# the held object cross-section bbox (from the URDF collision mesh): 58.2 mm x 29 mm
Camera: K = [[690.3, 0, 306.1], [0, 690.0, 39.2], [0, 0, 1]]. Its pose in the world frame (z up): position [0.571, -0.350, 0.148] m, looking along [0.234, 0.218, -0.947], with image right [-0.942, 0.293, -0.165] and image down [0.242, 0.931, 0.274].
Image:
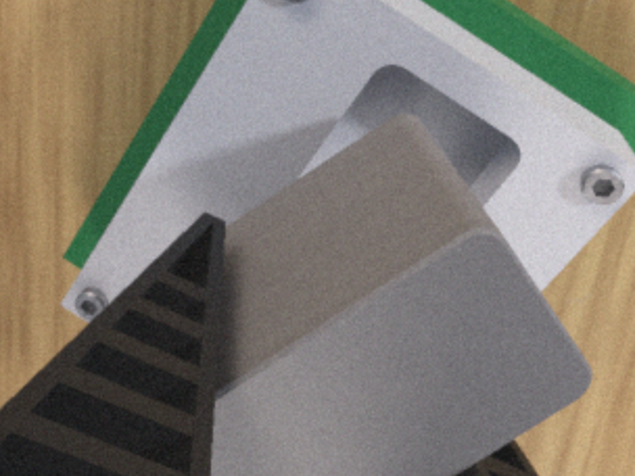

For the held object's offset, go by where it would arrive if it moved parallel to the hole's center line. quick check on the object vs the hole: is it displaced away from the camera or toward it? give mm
away from the camera, 3 mm
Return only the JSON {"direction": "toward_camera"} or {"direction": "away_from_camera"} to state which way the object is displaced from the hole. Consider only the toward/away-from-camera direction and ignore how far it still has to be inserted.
{"direction": "away_from_camera"}
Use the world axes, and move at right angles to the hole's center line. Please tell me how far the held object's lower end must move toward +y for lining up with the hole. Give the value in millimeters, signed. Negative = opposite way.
+1
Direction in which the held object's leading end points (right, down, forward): [-0.10, -0.25, 0.96]
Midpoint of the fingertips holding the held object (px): (308, 297)
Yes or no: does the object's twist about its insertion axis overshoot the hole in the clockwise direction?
Yes
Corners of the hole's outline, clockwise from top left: (385, 55), (530, 150), (344, 370), (219, 288)
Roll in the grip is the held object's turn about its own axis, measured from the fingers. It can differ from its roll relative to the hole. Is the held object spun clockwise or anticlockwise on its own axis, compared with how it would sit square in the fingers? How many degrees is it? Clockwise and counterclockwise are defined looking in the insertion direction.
Clockwise, 24°
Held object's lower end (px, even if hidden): (311, 261)
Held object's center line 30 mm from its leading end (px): (336, 390)
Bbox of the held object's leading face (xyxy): [126, 108, 489, 401]
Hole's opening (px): (363, 224)
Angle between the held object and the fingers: 11°
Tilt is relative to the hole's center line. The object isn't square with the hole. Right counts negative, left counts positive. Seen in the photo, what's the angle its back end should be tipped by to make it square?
15°
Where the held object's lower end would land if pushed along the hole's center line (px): (320, 228)
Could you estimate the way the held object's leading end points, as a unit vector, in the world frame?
[0.26, -0.06, -0.96]
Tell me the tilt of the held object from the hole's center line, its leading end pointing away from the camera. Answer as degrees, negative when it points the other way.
+4
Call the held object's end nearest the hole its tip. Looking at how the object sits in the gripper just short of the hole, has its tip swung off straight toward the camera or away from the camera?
Its tip has swung 4° away from the camera.
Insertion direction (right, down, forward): [0.16, -0.27, 0.95]
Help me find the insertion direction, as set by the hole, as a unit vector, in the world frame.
[0.00, 0.00, -1.00]
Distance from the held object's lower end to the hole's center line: 8 mm
